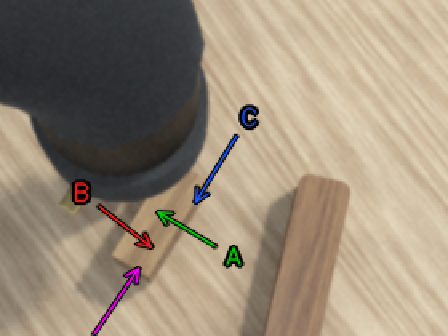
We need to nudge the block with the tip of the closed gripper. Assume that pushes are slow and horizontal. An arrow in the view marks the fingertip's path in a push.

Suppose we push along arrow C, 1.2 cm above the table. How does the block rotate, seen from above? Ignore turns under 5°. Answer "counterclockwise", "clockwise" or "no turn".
clockwise
